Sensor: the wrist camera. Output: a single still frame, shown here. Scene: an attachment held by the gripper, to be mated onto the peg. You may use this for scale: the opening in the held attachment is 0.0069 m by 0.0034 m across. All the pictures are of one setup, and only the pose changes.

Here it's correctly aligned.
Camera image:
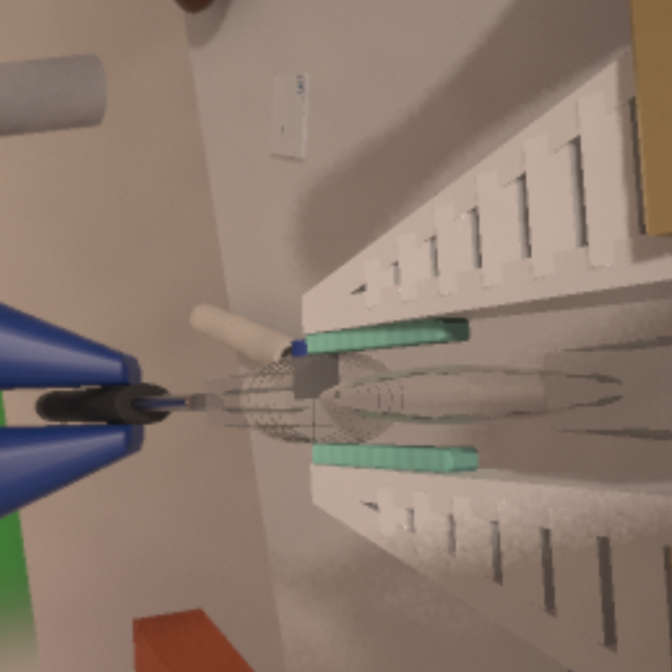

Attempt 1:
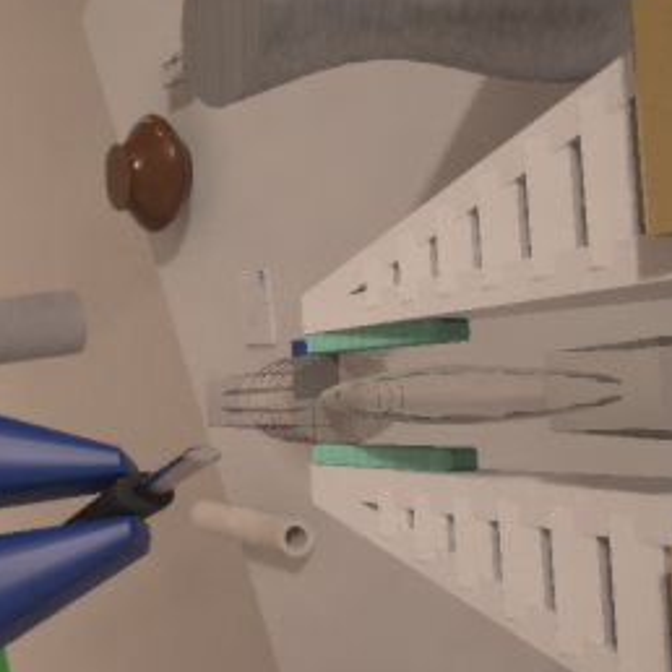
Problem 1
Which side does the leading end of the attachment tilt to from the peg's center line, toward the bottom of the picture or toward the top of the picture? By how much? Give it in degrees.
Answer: Up, 18.1°

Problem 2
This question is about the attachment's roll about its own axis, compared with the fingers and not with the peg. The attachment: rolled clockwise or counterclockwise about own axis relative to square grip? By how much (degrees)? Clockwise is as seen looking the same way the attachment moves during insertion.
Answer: 0.0°

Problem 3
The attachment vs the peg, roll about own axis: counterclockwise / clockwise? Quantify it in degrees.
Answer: 0.0°

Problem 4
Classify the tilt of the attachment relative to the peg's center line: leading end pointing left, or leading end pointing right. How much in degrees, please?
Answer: Left, 0.5°

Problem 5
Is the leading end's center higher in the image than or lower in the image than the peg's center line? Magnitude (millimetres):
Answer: Higher, 3.4 mm
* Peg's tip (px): (203, 454)

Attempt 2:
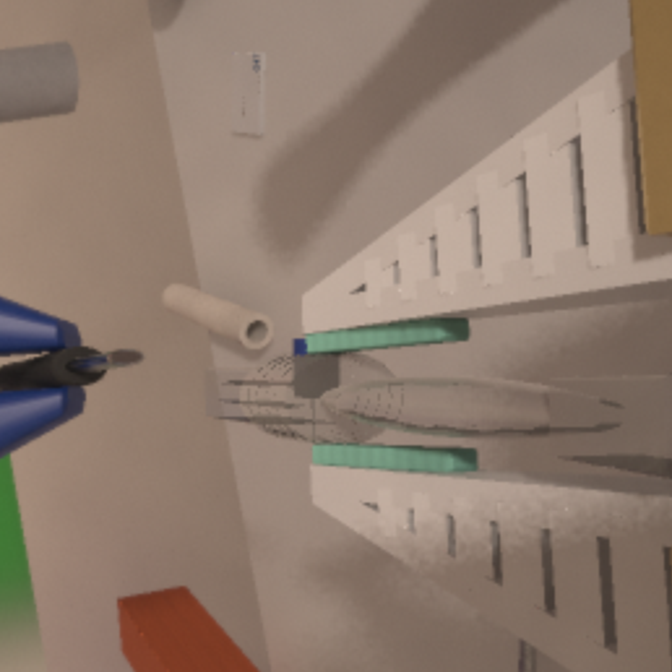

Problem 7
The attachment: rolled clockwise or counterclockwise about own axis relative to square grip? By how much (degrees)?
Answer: 0.0°

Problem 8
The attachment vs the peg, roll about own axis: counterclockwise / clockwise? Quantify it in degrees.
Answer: Clockwise, 1.8°

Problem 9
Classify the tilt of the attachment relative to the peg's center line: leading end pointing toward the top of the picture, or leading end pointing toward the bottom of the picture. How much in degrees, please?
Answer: Up, 3.3°

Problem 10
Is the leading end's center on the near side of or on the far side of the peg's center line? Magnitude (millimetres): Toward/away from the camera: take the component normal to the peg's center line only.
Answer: Far side, 9.3 mm
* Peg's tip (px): (127, 357)
